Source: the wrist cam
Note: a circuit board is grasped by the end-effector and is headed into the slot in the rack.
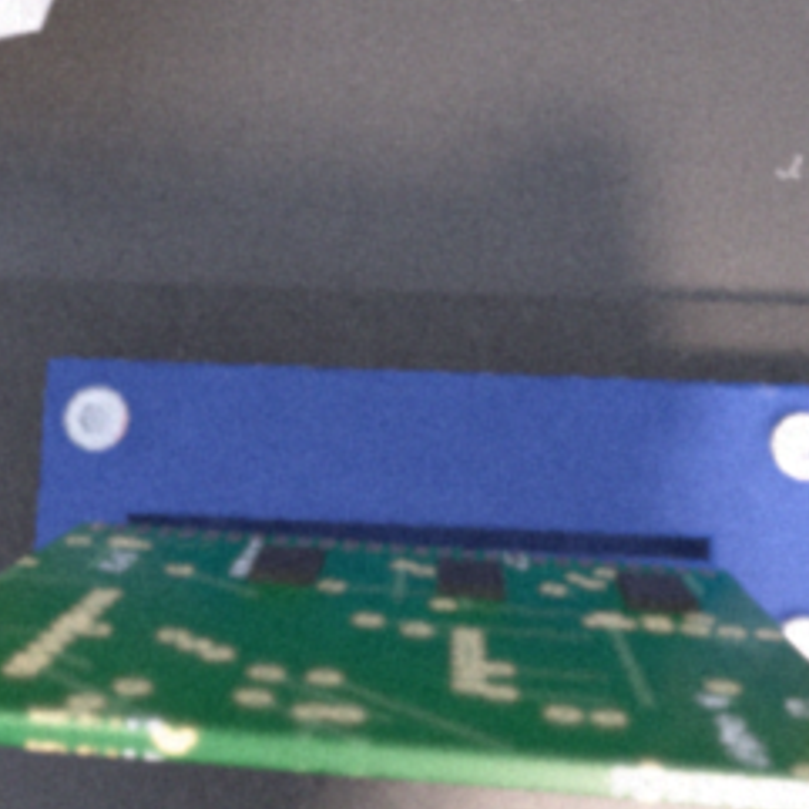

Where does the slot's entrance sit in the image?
(414, 537)

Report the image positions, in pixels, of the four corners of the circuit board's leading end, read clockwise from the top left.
(92, 521), (716, 568), (715, 587), (91, 540)

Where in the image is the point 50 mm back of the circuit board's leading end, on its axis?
(363, 727)

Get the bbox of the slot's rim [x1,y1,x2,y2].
[125, 513, 709, 562]

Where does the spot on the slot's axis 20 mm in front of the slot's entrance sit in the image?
(412, 570)

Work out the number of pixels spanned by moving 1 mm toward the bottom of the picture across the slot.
10.8

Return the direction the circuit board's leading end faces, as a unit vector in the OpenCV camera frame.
[0.07, 0.12, 0.99]

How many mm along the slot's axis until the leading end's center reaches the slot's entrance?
Can't tell exactly when looking along the axis: probably 5 to 20 mm. A side view would help.

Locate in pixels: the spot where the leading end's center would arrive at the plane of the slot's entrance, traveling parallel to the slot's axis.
(401, 532)

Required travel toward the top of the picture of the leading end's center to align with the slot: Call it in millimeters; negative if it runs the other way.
0

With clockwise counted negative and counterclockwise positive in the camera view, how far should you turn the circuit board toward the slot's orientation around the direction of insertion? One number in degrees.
+1.6°

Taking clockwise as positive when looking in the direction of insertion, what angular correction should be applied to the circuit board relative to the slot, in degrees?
-1.6°

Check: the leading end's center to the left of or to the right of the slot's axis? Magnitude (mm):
left, 1 mm

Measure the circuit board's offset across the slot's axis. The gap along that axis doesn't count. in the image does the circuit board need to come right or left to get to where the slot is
right

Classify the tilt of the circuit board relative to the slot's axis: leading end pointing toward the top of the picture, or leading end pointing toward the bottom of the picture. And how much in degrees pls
up, 2.0 degrees

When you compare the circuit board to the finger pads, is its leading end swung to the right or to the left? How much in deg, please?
right, 1.3 degrees
